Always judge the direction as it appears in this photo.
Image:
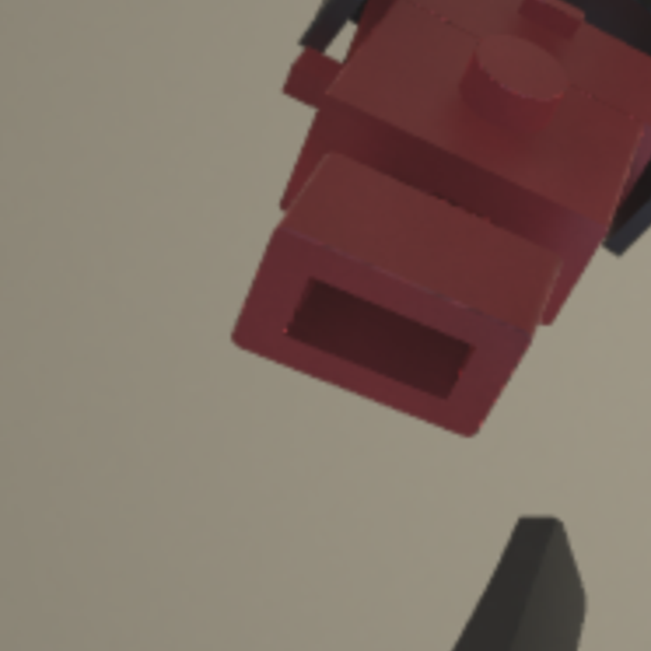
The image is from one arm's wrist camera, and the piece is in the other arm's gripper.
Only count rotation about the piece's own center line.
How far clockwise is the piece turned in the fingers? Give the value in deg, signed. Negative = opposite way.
-11

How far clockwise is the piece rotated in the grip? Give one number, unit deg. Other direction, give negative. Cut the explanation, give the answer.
-11
